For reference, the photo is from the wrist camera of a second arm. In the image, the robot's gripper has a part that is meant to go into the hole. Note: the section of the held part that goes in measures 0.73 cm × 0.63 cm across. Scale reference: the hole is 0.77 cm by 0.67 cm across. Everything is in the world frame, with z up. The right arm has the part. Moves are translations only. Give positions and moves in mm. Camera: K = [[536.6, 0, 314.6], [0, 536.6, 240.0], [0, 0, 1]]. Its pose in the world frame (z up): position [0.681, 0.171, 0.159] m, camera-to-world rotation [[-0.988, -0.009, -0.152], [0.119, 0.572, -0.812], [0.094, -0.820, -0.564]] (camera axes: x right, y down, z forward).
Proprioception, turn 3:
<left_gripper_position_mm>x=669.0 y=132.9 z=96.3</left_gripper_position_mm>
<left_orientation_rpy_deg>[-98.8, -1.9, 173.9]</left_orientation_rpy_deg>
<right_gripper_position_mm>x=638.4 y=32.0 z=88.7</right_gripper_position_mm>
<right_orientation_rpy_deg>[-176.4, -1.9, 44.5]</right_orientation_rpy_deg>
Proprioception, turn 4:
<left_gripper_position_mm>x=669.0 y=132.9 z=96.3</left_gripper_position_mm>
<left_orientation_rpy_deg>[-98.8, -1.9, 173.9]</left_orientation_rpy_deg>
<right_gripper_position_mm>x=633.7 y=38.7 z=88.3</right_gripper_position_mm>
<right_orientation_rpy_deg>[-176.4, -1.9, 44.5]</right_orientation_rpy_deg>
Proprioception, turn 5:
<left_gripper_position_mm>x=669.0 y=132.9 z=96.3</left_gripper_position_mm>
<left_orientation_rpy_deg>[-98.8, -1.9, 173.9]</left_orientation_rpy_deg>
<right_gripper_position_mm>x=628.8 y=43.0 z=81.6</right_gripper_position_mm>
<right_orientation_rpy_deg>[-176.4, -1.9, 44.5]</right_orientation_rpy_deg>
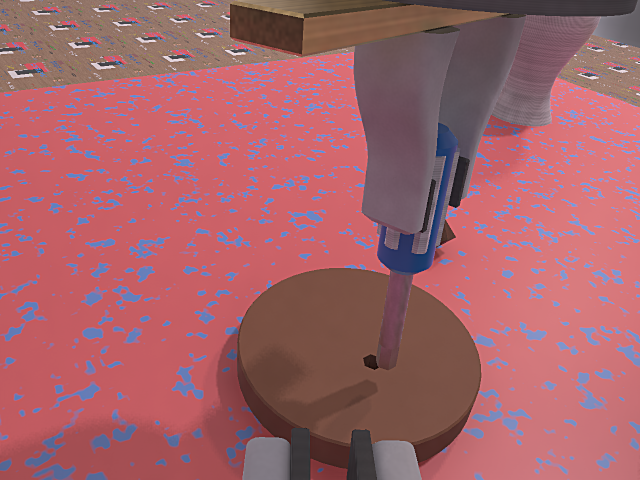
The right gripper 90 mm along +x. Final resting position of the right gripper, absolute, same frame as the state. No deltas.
x=718.8 y=43.0 z=81.6
